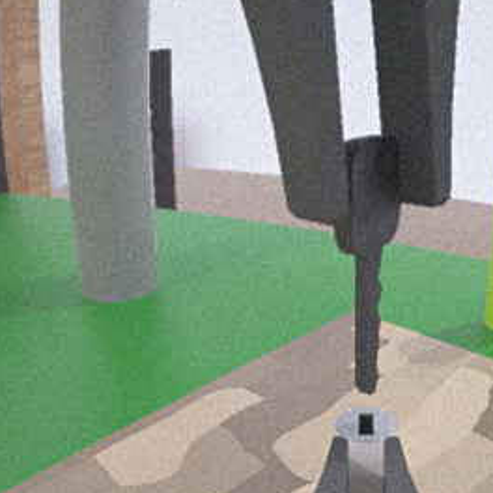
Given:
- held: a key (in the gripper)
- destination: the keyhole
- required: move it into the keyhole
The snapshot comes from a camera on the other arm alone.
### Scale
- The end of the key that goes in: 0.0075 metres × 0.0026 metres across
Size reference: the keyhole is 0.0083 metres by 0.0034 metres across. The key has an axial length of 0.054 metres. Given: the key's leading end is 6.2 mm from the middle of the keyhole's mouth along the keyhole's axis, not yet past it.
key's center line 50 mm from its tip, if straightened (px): [368, 157]
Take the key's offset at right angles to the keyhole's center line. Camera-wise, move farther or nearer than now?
Nearer
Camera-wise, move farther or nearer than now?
Nearer
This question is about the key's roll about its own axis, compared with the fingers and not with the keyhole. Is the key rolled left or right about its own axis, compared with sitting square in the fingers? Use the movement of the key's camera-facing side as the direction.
right
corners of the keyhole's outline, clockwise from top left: [358, 413], [373, 413], [374, 435], [357, 435]
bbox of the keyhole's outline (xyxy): [357, 413, 374, 435]
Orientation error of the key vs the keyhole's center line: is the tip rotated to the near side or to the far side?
near side
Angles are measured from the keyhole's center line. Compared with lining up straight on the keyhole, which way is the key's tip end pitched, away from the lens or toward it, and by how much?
Toward the lens, 1.7°
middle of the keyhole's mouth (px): [366, 424]
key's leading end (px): [368, 391]
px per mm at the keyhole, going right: 4.6
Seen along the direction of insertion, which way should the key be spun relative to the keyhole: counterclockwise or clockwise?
It should be spun counterclockwise.
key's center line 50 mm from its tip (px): [370, 155]
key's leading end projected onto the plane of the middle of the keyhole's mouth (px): [368, 415]
